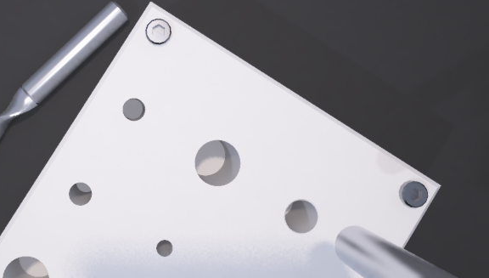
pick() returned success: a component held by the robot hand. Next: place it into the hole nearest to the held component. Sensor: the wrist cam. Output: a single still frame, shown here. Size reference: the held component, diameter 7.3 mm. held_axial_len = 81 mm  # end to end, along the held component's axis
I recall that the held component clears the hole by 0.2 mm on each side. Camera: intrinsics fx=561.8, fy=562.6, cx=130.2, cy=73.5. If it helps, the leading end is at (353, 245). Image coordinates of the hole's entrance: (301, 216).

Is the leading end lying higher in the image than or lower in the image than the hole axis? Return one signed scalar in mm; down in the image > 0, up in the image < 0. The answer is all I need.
-0.9

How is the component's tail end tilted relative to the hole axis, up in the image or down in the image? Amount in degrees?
0 degrees

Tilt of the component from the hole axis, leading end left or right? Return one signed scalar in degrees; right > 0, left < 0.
0
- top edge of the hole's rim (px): (301, 200)
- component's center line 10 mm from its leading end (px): (378, 260)
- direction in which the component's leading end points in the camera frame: [-0.01, 0.05, 1.00]
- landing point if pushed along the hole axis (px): (301, 213)
